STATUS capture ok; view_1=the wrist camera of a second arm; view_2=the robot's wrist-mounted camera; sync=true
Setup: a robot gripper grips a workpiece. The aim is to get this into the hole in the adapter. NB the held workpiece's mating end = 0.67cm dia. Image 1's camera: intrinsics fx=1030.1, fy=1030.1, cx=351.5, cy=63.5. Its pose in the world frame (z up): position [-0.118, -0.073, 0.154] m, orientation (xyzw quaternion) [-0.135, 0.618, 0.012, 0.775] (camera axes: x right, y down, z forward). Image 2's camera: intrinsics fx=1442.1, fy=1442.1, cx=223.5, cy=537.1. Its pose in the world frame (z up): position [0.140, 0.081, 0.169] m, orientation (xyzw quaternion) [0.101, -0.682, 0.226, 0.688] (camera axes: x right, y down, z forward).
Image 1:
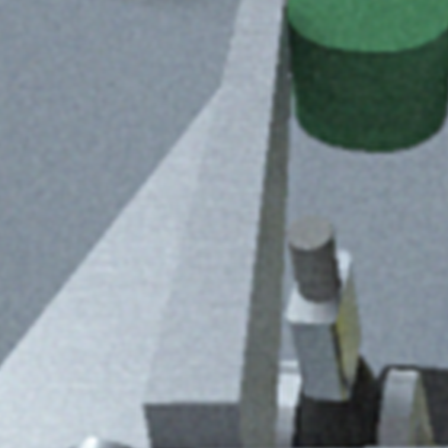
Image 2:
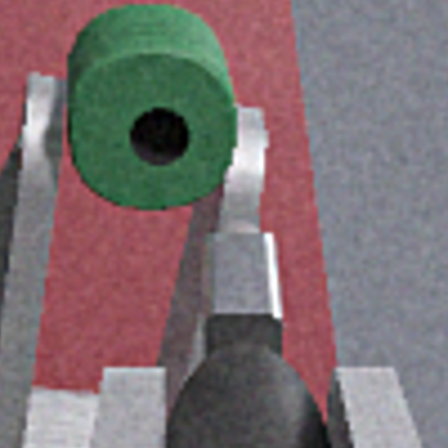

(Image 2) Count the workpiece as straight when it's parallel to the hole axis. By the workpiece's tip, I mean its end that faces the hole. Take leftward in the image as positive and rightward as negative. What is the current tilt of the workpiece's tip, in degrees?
-4°
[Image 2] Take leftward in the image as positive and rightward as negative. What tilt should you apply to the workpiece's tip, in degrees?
4°
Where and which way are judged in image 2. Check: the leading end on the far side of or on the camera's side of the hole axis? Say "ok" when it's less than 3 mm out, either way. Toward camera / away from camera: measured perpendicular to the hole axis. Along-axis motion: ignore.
far side
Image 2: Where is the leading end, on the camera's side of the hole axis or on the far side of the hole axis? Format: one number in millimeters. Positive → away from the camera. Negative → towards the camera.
6.3
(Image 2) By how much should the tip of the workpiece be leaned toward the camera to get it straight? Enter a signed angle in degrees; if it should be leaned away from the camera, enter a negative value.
3°
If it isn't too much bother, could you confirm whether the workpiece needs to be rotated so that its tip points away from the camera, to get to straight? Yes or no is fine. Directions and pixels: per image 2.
No
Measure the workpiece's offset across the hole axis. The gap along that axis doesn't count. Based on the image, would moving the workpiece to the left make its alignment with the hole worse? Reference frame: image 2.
No
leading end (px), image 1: (309, 231)
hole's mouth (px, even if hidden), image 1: (365, 106)
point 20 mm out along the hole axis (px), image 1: (367, 216)
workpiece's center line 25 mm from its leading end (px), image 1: (329, 341)
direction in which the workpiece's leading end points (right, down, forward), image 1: [-0.10, -0.78, -0.62]
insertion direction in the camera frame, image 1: [-0.02, -0.80, -0.60]
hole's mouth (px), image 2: (160, 137)
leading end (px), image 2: (235, 247)
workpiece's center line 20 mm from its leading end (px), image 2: (239, 330)
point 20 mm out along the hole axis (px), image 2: (170, 210)
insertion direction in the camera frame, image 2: [-0.09, -0.61, 0.79]
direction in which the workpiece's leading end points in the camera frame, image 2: [-0.02, -0.57, 0.82]
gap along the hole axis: 18.8 mm
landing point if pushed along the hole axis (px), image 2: (220, 176)
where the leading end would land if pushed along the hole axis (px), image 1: (302, 127)
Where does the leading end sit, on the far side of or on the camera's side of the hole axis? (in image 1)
camera's side
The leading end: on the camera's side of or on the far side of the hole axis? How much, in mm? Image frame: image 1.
3.6 mm to the camera's side
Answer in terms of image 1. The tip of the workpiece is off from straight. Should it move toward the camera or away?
away
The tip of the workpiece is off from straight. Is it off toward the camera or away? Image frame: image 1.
toward
